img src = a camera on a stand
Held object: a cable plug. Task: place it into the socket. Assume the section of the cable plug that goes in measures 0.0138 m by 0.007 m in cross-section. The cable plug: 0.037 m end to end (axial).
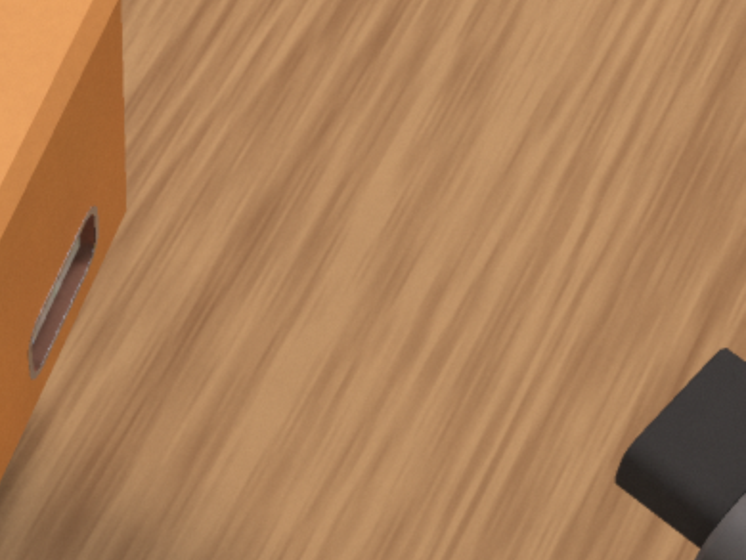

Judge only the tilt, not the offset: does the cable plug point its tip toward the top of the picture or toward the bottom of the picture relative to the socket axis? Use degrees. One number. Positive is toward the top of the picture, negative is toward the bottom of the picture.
19

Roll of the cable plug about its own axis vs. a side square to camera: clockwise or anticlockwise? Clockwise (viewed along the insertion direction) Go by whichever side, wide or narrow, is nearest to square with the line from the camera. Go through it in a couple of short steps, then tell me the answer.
Across its tip, its midline runs from (616, 470) to (720, 359)
Square to the camera, that would run from (615, 481) to (722, 346)
So it's rolled about 28° clockwise
So: Clockwise

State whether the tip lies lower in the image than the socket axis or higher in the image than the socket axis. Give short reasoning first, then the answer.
Tip at (668, 414), socket at (63, 292)
Gap along the axis ≈ 51.8 mm
Pushed straight in, it lands at (77, 217)
Its miss has a component of 75.2 px toward the top of the picture
Scale that way ≈ 11.67 px/mm
Offset = 75.2 / 11.67 = 6.4 mm
So: Higher

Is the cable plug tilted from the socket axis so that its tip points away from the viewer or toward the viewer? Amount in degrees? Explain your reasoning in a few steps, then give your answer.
If it were straight, the cable plug would be seen about 92° from end-on
It's seen about 81° from end-on
Its back end leans 92 - 81 = 11° toward the viewer, so its tip points away from the viewer
So: Away, 11 degrees

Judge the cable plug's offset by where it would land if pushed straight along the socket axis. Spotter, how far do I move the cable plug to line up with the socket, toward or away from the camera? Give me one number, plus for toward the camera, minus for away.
-4.3 mm
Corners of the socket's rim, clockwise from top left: (93, 204), (95, 249), (34, 380), (30, 338)
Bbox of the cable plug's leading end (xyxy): [609, 338, 729, 489]
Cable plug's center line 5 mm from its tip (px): (718, 451)
